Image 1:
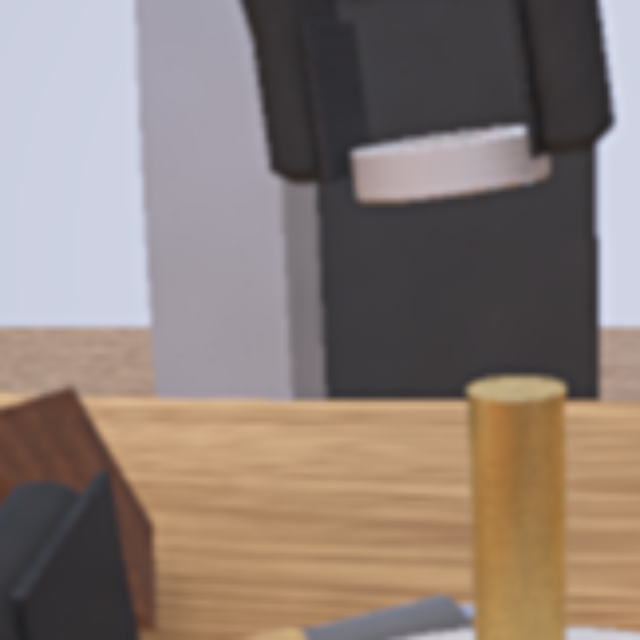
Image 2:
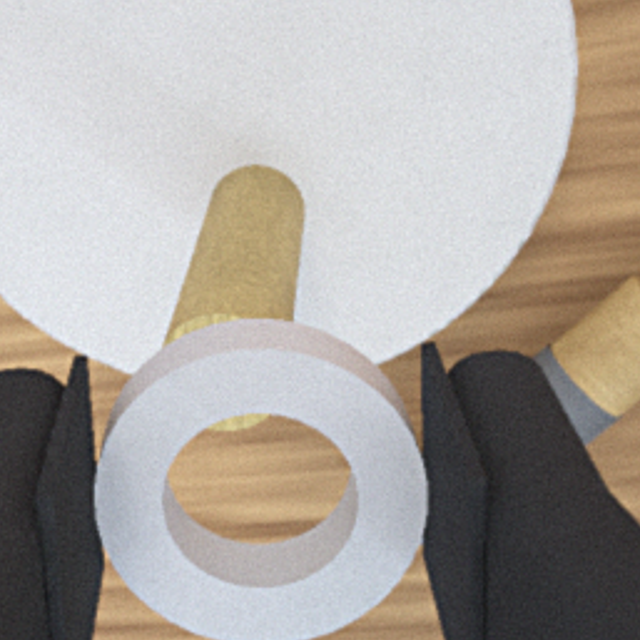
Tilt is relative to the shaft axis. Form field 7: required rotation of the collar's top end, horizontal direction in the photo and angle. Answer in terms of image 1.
Right, 6°
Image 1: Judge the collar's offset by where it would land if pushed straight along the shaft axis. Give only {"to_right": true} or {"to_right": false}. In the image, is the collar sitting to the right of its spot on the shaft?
{"to_right": false}
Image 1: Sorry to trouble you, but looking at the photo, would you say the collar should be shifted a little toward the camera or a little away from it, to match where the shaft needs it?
away
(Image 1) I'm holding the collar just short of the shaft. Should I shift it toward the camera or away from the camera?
I should shift it away from the camera.
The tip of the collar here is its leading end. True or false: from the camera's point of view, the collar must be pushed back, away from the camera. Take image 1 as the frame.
True
